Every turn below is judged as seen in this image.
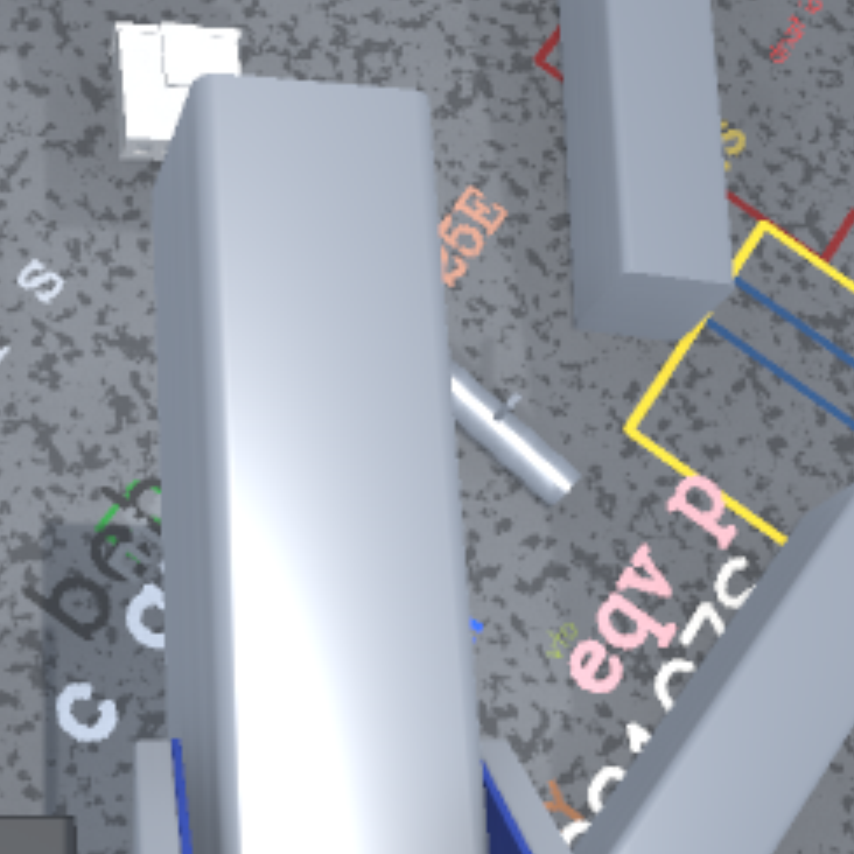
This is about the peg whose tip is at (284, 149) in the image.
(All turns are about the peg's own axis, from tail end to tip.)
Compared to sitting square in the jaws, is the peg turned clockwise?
yes
